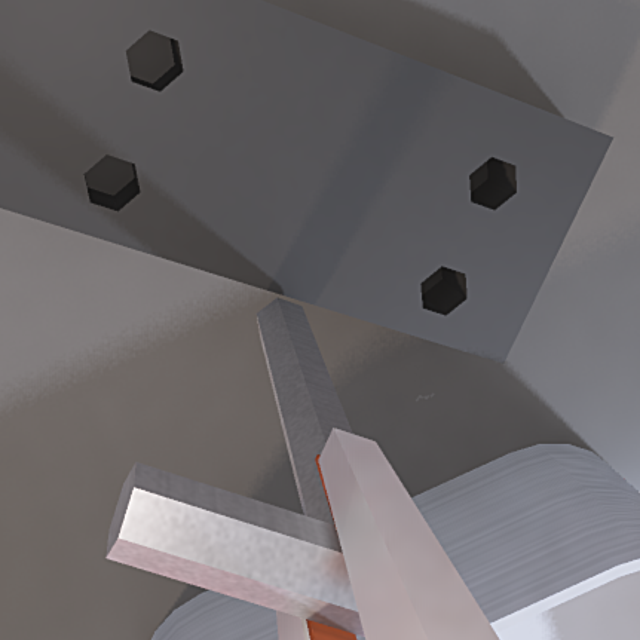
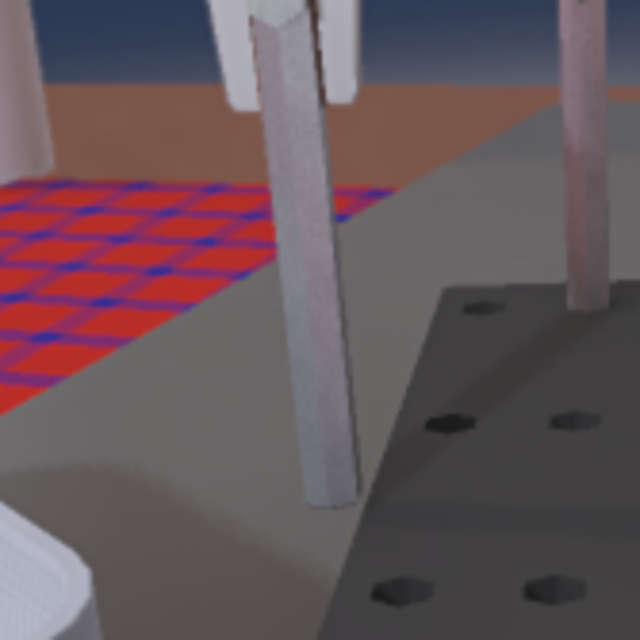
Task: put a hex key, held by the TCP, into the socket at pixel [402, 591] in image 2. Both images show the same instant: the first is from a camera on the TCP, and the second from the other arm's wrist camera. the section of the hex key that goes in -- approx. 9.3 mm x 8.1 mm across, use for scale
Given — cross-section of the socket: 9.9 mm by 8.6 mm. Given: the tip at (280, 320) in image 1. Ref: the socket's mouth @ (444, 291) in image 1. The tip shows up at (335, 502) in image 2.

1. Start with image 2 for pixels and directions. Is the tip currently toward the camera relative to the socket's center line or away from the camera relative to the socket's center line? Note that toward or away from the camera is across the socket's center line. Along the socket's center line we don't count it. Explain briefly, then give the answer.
Image 2: tip at (335, 502), socket at (402, 591)
Image 1: tip at (280, 320), socket at (444, 291)
Let g be the gap along the axis, d the offset away from image 2's camera, and s the offset to the right in image 2
s ≈ -8.6 mm
In image 2 it looks 14.4 mm out along the axis: 0.9 g + 0.44 d + 0.01 s = 14.4
In image 1 it looks -17.7 mm out along the axis: 0.52 g - 0.75 d - 0.42 s = -17.7
Solving: g = 1.6 mm, d = 29.6 mm
Answer: Away

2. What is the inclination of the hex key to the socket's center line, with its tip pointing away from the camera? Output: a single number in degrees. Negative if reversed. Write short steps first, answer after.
If it were straight, the hex key would be seen about 67° from end-on
It's seen about 74° from end-on
Its tail end leans 74 - 67 = 7° away from the camera, so its tip points toward the camera
Answer: -7

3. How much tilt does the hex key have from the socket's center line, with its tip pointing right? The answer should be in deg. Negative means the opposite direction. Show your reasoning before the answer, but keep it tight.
Tip at (335, 502)
50 mm back along its center line: (299, 164)
If it were straight, that would be at (302, 171)
The difference has a component of 3.2 px left
At about 7.1 px/mm, that's 3.2 / 7.1 = 0.5 mm
Its tail end leans asin(0.5 / 50) = 1° that way, so its tip points right
Answer: 1
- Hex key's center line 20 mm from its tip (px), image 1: (295, 367)
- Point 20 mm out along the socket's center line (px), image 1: (495, 333)
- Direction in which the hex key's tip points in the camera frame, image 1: [-0.01, -0.30, 0.96]
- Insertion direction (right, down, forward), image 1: [-0.14, -0.31, 0.94]
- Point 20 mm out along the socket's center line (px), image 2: (391, 456)
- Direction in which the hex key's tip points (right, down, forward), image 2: [0.09, 0.93, 0.36]
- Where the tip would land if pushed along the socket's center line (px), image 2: (335, 511)
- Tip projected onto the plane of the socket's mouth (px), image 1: (278, 317)
